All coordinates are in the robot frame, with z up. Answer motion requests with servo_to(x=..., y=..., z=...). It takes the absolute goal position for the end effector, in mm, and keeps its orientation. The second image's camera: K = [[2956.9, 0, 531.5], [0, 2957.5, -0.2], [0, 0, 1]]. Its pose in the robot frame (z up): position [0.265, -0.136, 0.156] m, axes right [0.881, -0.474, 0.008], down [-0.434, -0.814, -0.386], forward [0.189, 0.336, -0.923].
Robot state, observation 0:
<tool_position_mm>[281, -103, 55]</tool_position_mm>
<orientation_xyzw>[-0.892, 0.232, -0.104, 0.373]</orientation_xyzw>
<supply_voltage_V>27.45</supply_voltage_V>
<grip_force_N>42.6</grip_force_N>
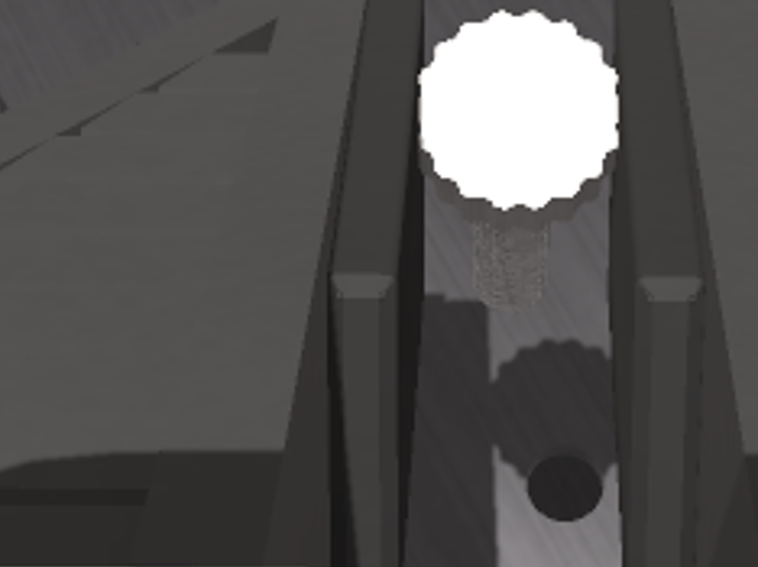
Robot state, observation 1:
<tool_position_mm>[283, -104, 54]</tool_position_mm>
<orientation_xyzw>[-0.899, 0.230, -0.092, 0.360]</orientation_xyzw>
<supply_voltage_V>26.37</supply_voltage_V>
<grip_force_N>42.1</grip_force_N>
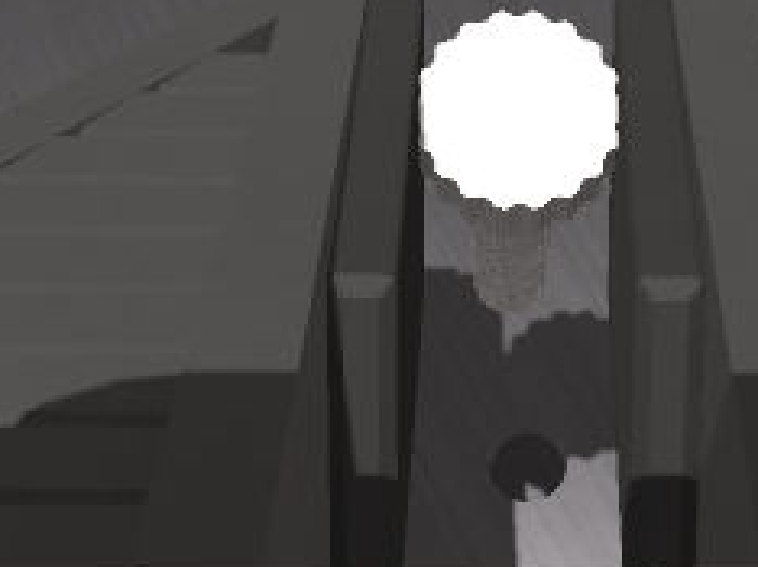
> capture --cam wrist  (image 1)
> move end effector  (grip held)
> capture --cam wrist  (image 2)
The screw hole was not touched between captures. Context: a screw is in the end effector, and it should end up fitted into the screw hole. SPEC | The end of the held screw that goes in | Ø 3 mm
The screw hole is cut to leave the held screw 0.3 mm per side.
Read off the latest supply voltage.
26.37 V
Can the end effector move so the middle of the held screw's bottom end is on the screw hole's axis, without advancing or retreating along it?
servo_to(x=283, y=-106, z=54)
